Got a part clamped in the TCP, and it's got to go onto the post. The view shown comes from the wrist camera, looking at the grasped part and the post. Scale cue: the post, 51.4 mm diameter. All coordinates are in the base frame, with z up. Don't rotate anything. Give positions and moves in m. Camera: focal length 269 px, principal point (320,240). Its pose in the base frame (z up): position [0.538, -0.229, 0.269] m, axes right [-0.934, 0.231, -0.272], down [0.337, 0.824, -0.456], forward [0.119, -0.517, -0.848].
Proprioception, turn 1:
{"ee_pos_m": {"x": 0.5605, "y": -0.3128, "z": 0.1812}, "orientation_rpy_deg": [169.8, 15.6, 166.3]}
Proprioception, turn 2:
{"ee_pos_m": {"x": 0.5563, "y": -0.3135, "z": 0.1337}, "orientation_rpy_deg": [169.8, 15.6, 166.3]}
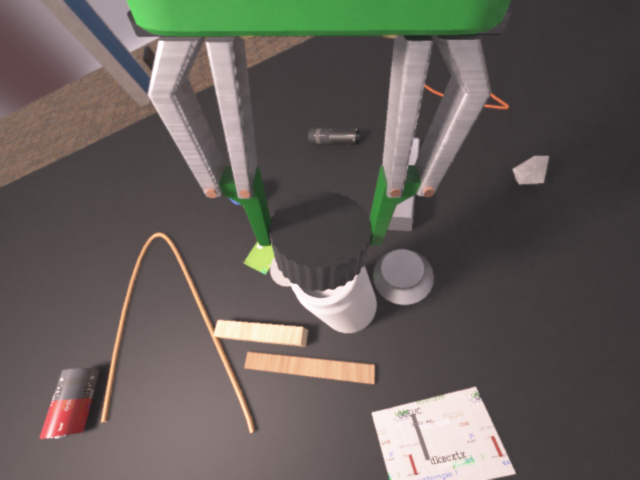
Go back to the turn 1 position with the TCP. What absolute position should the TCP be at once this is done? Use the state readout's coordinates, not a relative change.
{"x": 0.5605, "y": -0.3128, "z": 0.1812}

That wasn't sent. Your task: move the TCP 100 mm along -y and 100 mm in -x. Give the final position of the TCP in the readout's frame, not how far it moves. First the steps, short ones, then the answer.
Now at {"x": 0.5563, "y": -0.3135, "z": 0.1337}
Move by {"x": -0.1000, "y": -0.1000, "z": 0.0000}
x: 0.5563 - 0.1000 = 0.4563
y: -0.3135 - 0.1000 = -0.4135
z: 0.1337 + 0.0000 = 0.1337
Answer: {"x": 0.4563, "y": -0.4135, "z": 0.1337}
